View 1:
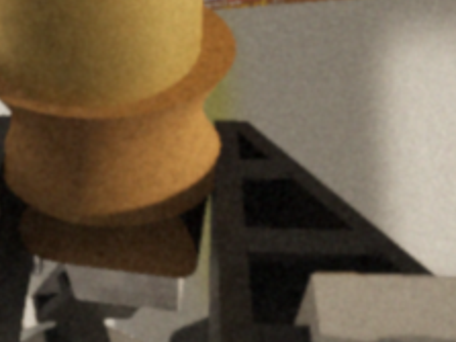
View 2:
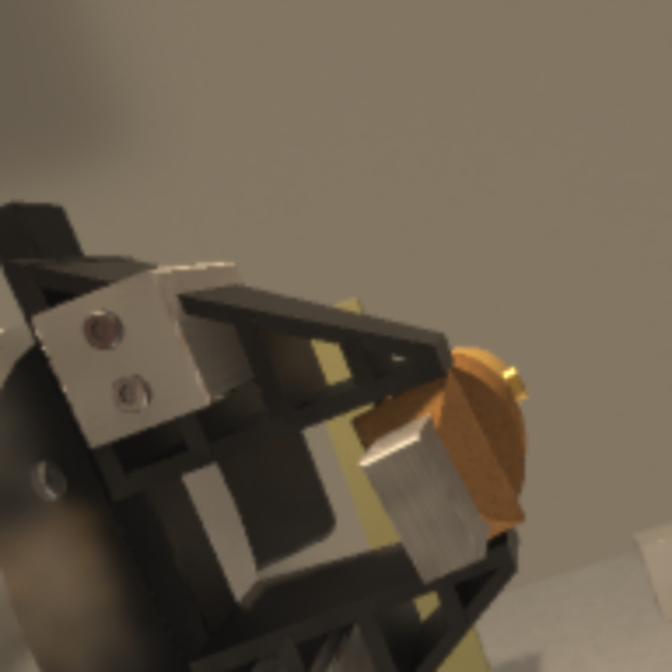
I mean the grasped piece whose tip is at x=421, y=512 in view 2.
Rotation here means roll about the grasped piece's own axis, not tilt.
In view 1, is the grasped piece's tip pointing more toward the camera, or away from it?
away
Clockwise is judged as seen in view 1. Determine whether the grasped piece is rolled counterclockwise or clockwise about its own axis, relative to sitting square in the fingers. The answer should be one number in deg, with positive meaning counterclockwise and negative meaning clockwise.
-7
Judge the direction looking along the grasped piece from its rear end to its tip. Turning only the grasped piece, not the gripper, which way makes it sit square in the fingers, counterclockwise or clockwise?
counterclockwise
